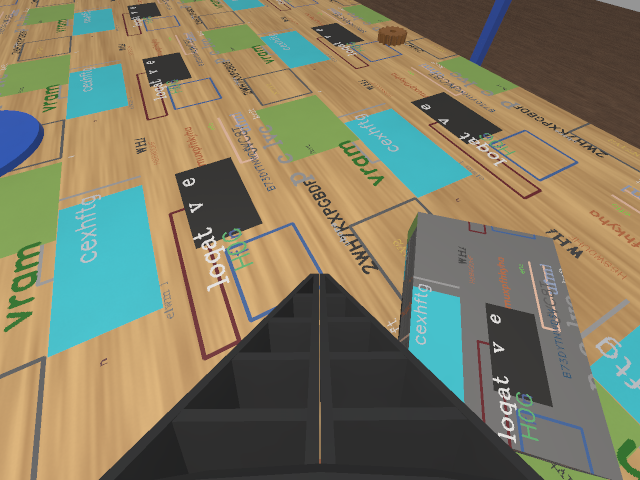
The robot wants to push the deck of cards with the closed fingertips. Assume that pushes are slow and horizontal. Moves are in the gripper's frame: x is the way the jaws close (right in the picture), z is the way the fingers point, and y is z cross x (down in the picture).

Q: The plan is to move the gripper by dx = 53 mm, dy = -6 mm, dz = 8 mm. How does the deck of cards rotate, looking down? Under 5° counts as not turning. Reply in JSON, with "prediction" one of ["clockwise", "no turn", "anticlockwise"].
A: {"prediction": "clockwise"}

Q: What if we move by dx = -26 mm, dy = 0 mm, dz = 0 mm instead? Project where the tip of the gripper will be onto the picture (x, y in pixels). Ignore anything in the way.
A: (259, 284)

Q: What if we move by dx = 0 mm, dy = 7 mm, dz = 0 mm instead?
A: (319, 297)

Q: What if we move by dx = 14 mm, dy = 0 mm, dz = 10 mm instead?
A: (349, 273)
